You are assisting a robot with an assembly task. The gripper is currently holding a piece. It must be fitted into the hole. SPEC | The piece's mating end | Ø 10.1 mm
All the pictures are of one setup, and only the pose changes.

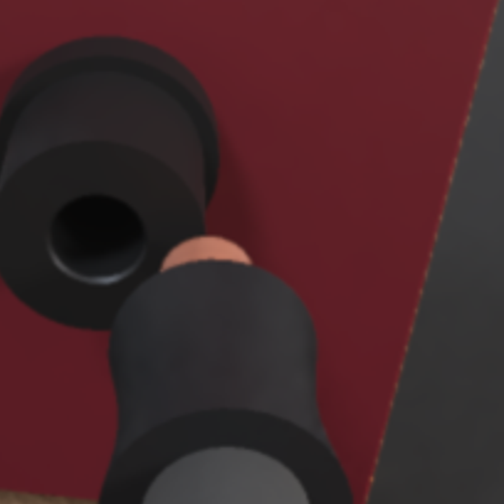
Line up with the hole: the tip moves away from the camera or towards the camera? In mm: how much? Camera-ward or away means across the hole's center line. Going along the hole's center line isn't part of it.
0.6 mm towards
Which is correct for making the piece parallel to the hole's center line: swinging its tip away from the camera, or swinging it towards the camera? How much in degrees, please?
5.0° towards
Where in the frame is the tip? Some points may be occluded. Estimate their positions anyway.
[206, 271]
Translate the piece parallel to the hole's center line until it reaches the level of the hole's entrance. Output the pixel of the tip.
[205, 248]

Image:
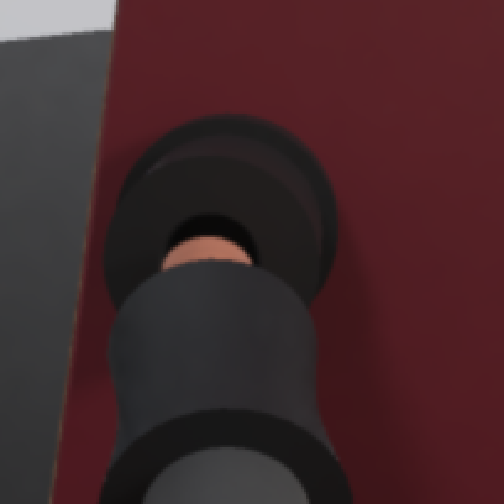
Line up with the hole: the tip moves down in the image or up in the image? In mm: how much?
0.0 mm
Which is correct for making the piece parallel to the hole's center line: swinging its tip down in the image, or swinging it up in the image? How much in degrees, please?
13.1° down
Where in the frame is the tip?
[206, 271]
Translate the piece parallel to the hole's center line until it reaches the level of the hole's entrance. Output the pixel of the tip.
[209, 263]

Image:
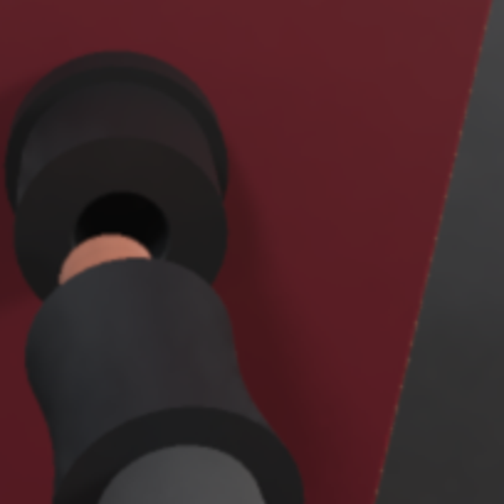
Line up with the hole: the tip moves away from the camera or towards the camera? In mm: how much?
0.3 mm towards
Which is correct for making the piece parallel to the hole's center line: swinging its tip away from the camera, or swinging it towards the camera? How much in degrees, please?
0.5° away
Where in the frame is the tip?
[105, 269]
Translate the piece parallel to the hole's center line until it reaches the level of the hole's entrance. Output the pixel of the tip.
[104, 240]

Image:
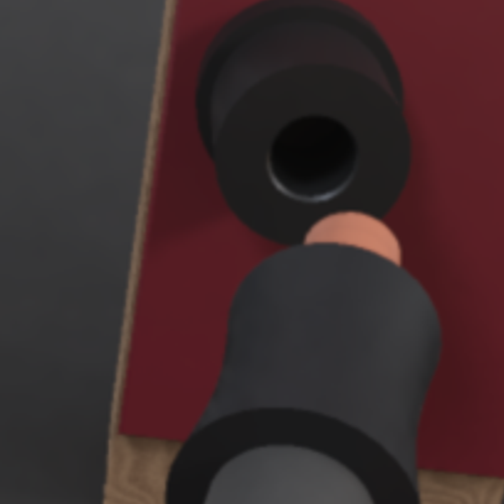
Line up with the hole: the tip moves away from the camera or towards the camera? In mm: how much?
0.7 mm towards
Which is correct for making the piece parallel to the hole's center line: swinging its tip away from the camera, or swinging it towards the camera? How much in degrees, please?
0.0°
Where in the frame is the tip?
[353, 246]
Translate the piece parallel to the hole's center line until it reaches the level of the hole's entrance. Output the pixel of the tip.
[328, 159]

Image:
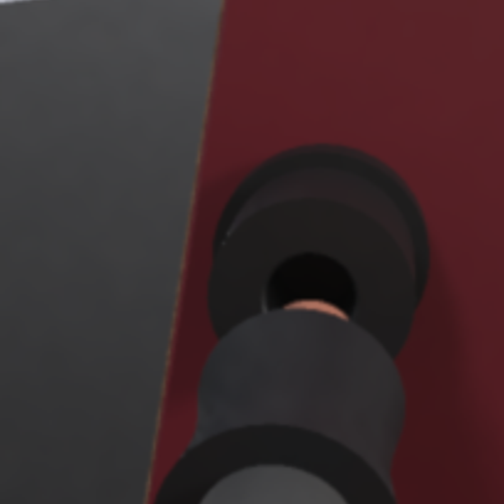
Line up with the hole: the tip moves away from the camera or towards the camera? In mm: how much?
1.4 mm towards
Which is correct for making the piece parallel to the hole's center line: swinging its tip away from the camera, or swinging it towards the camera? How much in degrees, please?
3.4° away
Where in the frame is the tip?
[312, 337]
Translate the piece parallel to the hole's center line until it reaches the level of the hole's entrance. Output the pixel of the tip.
[317, 313]

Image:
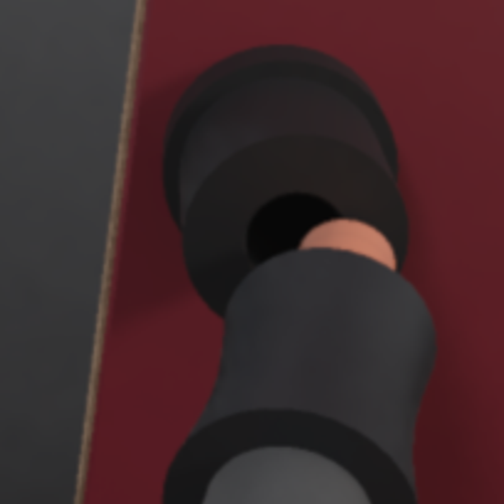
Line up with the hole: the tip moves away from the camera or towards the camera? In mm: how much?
2.5 mm towards
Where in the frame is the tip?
[348, 253]
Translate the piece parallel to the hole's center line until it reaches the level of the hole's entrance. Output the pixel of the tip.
[346, 249]

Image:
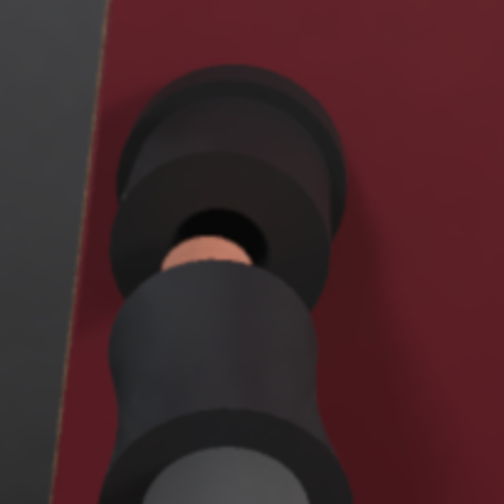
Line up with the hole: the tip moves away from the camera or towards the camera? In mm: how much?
1.2 mm towards
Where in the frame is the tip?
[206, 271]
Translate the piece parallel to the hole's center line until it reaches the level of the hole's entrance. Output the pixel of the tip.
[207, 263]

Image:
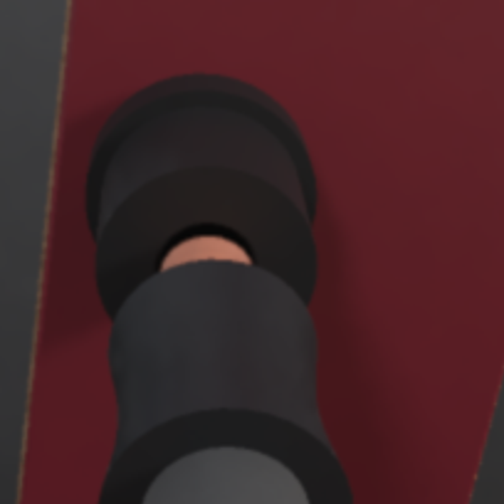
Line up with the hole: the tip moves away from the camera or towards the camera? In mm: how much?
0.0 mm
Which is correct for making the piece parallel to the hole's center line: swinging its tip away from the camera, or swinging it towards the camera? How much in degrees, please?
0.0°
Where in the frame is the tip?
[206, 271]
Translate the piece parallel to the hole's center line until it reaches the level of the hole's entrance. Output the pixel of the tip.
[206, 270]
